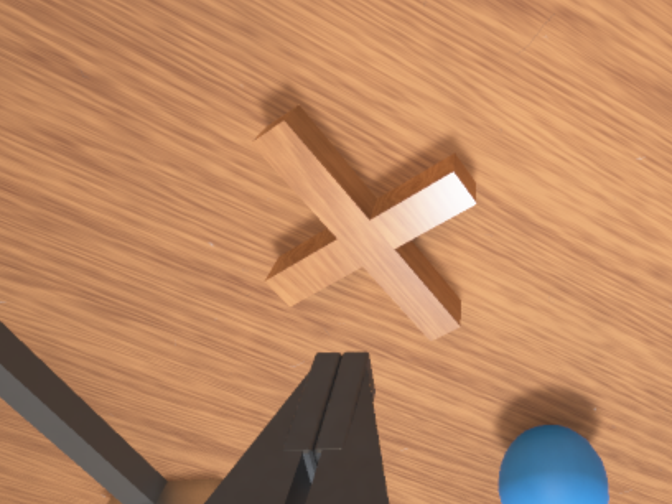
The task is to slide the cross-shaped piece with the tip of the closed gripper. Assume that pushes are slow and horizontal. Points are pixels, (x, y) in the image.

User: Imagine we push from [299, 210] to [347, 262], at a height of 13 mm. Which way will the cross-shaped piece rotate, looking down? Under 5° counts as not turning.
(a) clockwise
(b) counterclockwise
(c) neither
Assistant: b
